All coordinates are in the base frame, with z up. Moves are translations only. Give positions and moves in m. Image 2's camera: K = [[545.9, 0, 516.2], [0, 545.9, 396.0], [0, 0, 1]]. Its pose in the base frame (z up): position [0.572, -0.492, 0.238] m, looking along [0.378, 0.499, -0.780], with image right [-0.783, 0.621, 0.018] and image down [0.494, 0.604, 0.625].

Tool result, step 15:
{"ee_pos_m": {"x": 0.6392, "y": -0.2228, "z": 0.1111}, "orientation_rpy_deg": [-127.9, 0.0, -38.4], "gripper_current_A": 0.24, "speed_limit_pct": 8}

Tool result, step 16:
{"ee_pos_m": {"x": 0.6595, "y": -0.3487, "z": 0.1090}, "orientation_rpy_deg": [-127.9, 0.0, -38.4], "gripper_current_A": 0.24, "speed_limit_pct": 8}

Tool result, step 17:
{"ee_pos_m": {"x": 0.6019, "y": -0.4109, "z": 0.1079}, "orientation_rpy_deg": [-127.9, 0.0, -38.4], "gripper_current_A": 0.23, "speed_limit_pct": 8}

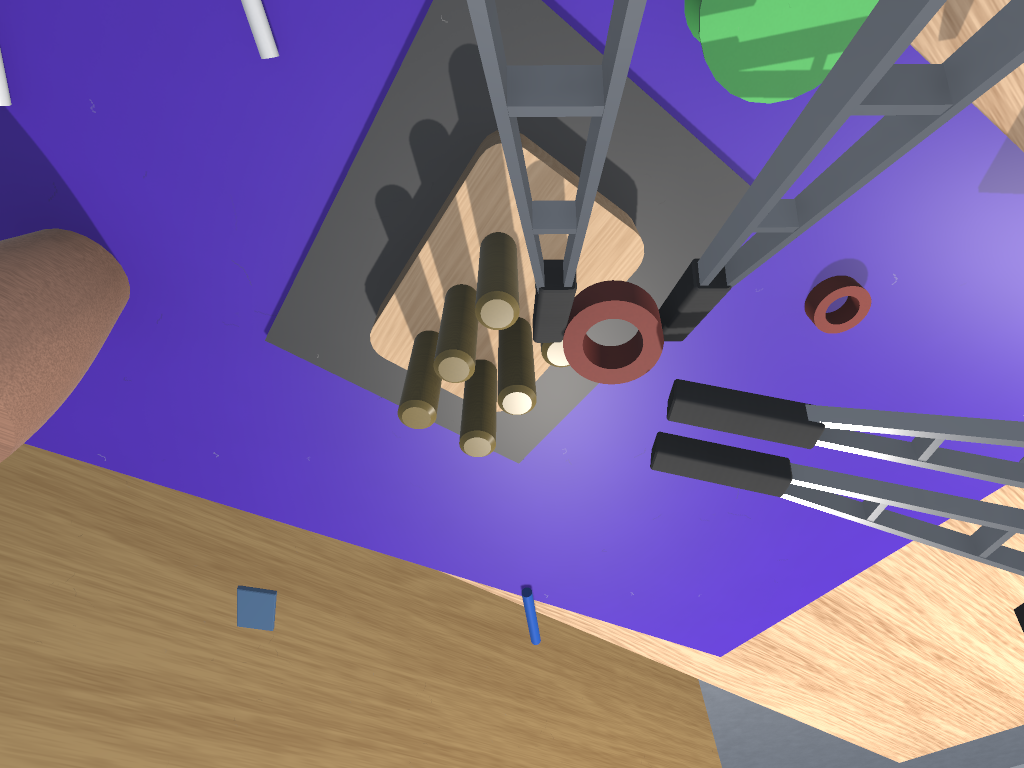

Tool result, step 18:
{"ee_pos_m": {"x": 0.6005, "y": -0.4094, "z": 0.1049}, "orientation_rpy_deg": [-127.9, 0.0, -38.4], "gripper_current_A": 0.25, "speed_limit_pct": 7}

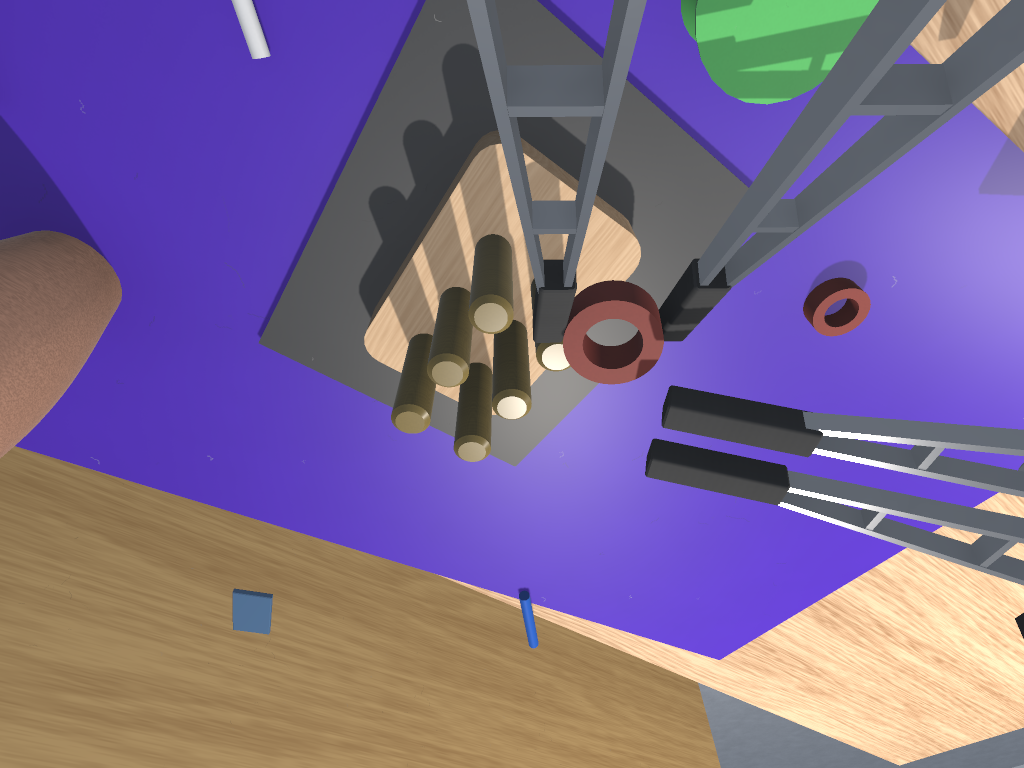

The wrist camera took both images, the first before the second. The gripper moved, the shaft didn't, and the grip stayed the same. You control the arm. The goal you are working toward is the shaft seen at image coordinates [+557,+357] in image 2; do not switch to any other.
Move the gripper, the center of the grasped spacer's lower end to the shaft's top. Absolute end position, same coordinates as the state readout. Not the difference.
{"x": 0.6285, "y": -0.3928, "z": 0.0779}

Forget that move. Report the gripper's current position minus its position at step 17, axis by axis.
{"x": -0.0014, "y": 0.0015, "z": -0.0030}
